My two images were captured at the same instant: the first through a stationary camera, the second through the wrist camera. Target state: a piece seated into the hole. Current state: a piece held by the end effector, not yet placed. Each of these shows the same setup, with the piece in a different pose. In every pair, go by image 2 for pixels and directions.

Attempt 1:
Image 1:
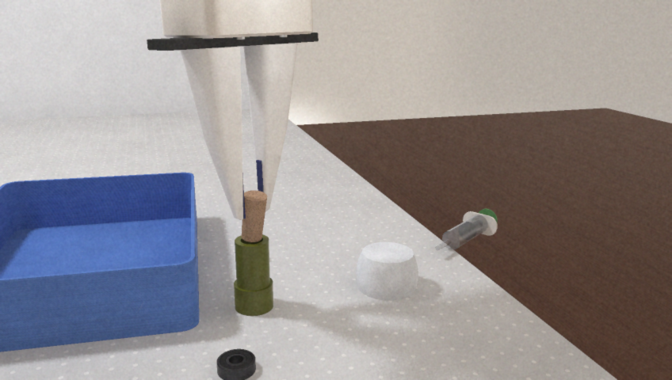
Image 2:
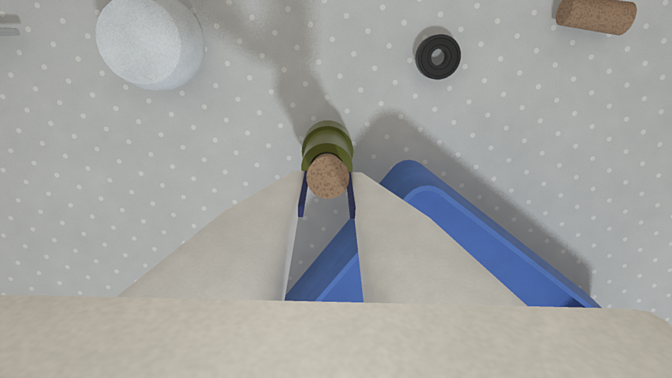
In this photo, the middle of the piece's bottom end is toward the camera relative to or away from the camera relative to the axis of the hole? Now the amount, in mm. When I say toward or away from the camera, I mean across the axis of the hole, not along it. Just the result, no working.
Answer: toward, 0.2 mm

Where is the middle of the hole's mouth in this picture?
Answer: [326, 168]

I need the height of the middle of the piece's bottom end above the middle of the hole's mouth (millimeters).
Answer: 2.4 mm

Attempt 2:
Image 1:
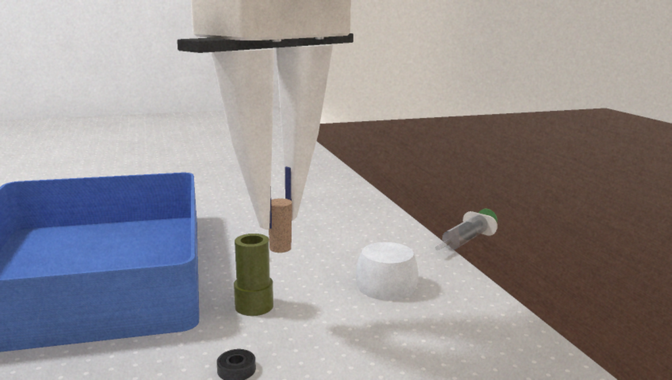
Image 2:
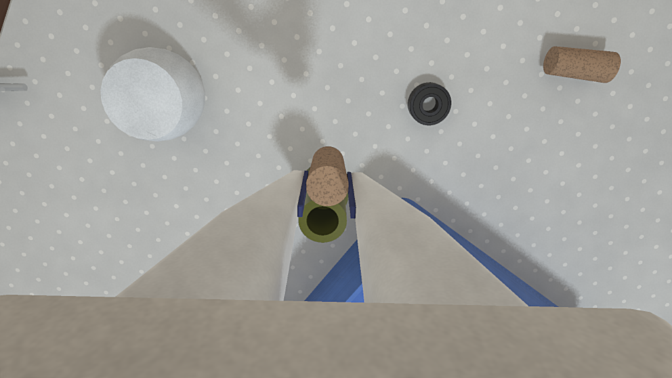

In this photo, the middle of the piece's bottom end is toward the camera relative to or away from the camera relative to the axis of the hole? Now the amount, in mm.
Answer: toward, 31.2 mm

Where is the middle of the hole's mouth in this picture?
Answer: [322, 221]

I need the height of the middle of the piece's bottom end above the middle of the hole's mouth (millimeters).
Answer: 3.5 mm

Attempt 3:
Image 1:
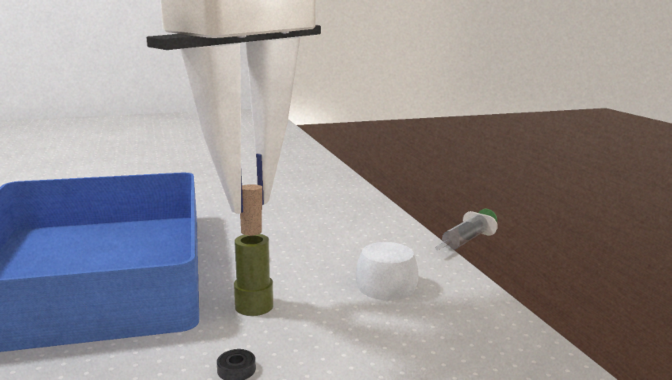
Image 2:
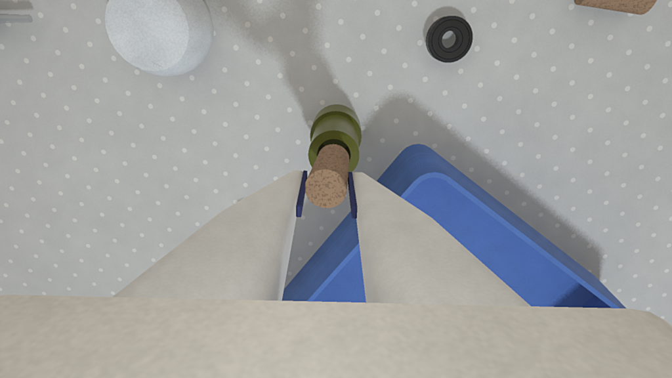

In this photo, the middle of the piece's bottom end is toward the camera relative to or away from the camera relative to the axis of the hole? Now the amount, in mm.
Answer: 0.0 mm

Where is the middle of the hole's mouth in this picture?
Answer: [333, 155]

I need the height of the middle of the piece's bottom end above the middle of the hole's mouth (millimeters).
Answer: 5.8 mm

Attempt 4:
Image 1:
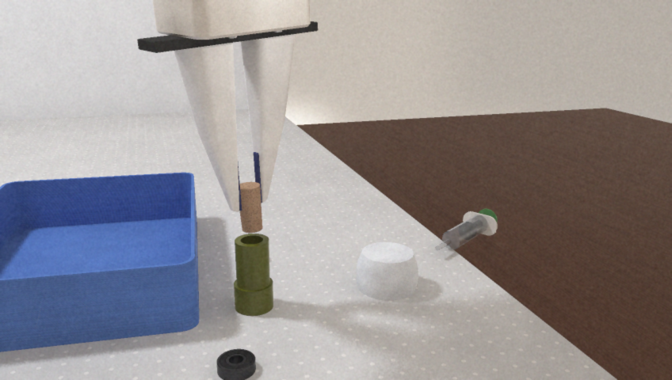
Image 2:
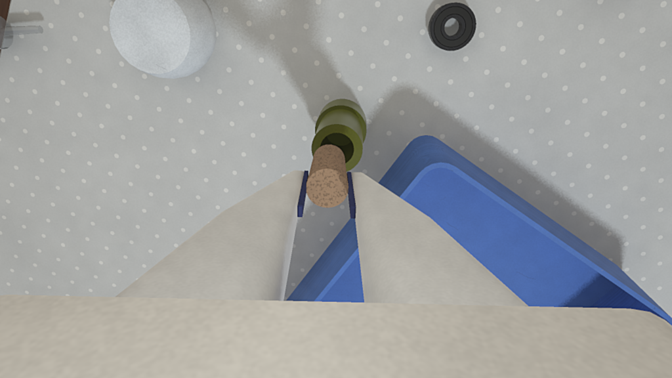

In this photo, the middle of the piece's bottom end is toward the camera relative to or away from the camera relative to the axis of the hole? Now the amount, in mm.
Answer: away, 3.5 mm

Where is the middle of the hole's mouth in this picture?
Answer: [336, 149]

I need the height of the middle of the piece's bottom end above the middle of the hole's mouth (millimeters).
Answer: 6.4 mm

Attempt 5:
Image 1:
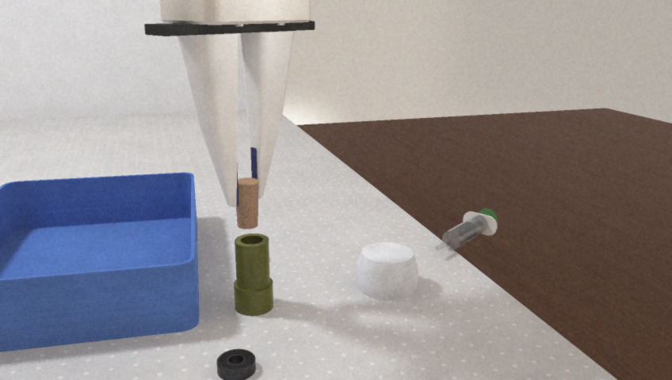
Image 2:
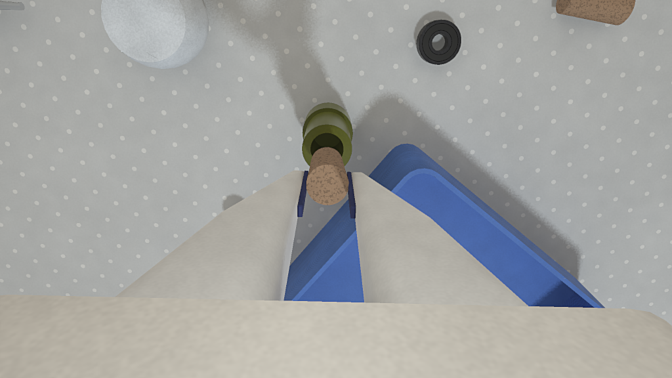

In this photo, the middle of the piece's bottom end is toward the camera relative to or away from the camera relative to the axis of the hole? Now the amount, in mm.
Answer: away, 3.5 mm

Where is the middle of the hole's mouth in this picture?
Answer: [327, 149]

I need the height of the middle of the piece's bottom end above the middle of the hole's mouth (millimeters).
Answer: 10.1 mm
